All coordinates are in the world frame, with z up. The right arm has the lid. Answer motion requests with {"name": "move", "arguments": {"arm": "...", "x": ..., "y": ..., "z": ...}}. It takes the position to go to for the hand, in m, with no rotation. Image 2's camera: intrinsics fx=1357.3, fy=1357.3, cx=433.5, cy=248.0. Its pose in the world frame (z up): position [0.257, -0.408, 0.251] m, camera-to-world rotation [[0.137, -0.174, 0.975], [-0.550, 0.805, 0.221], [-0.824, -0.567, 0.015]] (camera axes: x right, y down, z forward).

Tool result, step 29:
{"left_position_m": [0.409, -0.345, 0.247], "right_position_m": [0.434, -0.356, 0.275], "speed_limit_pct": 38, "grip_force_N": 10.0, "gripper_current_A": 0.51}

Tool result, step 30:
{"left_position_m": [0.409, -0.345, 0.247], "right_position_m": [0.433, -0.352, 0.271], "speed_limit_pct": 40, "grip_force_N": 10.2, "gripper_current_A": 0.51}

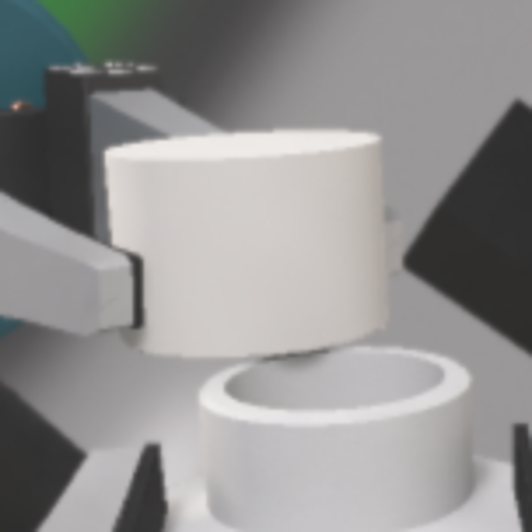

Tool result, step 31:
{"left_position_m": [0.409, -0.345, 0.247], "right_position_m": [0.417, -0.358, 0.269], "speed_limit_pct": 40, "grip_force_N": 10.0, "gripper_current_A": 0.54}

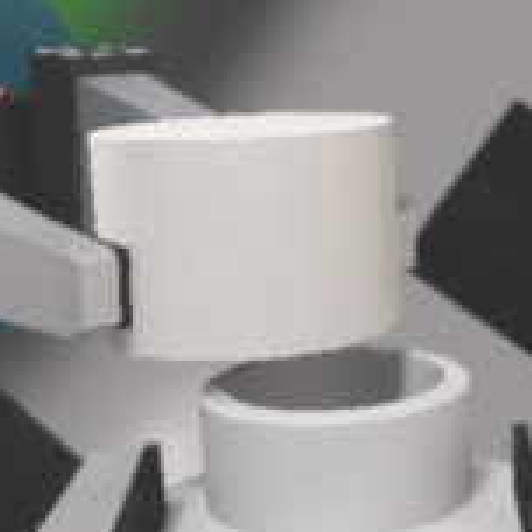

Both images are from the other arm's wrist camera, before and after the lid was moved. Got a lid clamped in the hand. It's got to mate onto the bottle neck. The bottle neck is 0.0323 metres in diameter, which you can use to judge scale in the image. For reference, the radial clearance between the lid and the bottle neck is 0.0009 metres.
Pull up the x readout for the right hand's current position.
0.417

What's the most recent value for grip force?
10.0 N
